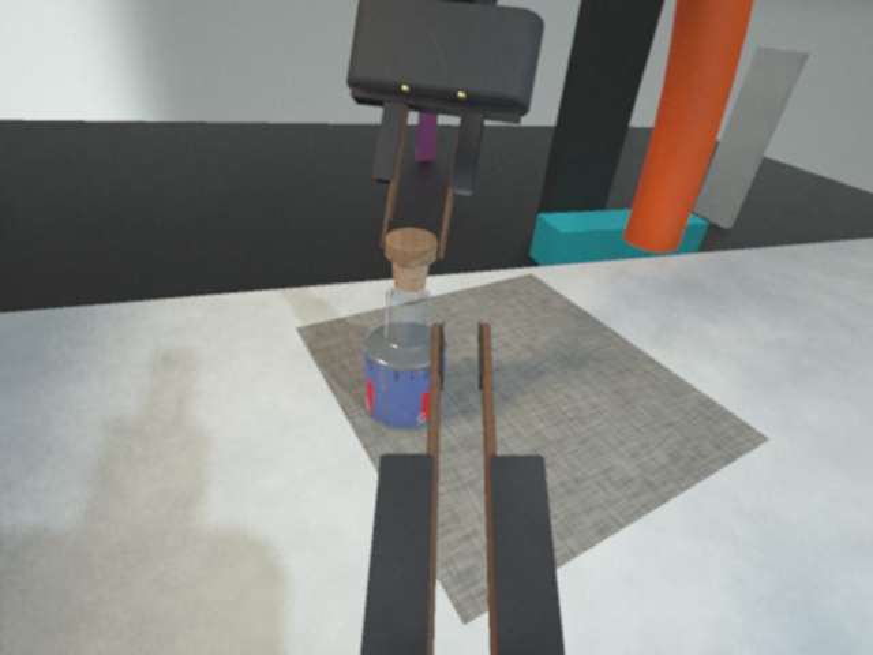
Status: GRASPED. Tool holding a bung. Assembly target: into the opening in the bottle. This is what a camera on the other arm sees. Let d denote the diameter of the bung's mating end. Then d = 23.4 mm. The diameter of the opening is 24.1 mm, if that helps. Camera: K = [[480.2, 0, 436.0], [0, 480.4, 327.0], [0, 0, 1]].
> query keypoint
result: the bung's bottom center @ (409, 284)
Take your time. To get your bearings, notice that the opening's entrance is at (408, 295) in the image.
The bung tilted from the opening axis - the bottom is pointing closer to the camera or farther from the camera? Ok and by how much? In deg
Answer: 0°
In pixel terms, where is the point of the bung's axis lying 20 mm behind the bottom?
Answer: (411, 256)
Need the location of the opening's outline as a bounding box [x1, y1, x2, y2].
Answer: [391, 286, 426, 304]
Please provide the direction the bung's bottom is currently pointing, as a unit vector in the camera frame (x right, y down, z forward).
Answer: [-0.07, 0.82, 0.56]
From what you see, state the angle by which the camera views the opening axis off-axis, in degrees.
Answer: 59
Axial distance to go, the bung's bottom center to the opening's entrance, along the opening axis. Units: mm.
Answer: 8 mm
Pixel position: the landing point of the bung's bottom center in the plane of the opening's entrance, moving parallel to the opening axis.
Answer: (409, 295)
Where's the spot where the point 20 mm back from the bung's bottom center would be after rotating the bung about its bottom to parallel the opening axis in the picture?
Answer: (411, 256)
